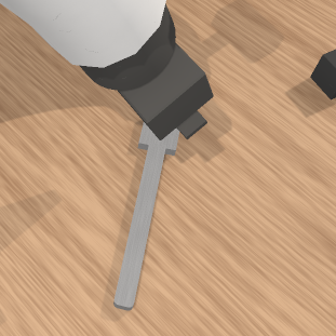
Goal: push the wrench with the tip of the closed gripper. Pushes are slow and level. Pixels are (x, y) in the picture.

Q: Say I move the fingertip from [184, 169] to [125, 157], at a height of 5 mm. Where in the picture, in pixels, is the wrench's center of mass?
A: [146, 195]

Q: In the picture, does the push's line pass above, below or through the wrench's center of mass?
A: Above it

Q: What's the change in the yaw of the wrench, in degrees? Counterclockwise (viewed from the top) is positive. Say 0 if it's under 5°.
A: 25
